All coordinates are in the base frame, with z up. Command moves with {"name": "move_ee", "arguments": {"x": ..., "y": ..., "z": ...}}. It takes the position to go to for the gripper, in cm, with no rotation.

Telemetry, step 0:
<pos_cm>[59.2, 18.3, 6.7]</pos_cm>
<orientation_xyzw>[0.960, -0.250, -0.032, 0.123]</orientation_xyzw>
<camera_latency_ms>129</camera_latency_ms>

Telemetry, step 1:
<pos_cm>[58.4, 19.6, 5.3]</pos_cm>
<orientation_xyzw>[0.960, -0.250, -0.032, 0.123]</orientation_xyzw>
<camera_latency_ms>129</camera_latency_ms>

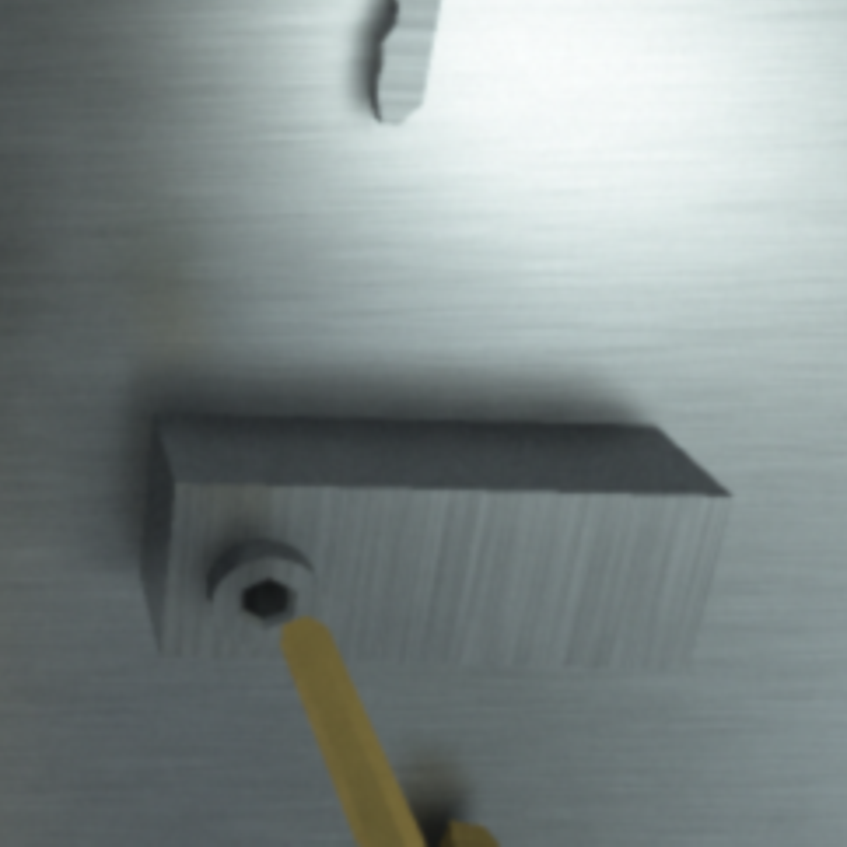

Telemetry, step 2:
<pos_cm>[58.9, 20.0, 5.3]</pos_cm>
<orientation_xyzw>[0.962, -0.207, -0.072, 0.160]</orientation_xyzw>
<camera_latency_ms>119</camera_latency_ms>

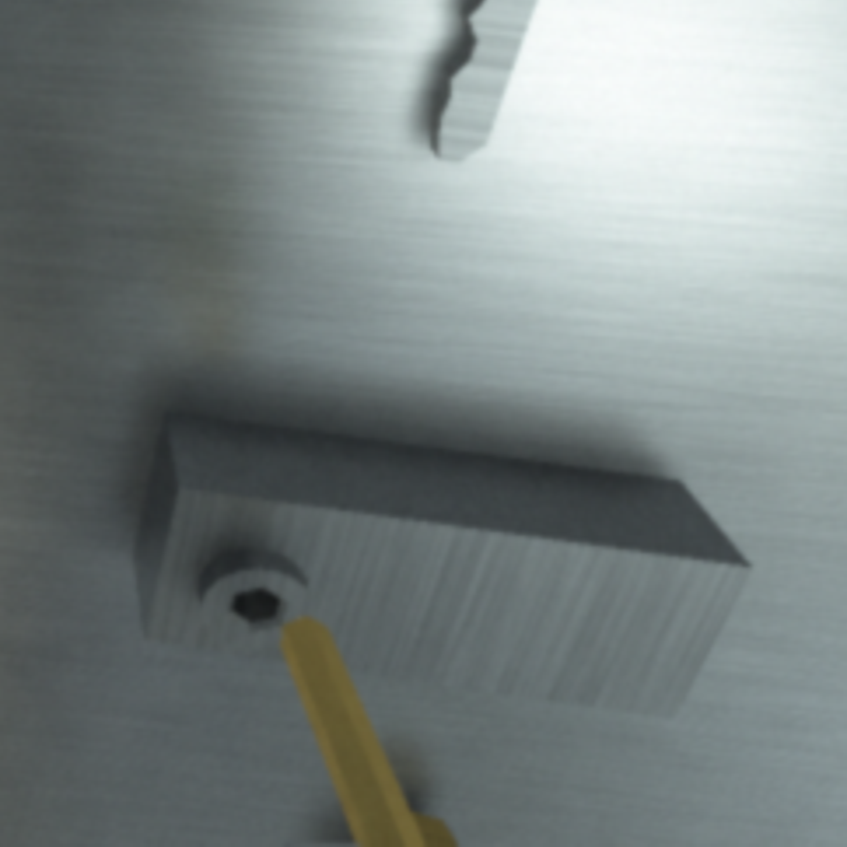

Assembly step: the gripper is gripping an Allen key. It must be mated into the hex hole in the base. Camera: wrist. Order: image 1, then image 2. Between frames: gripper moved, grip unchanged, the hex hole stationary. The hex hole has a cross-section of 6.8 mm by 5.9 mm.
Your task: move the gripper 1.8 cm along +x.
{"name": "move_ee", "arguments": {"x": 60.7, "y": 20.0, "z": 5.3}}
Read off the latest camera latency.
119 ms
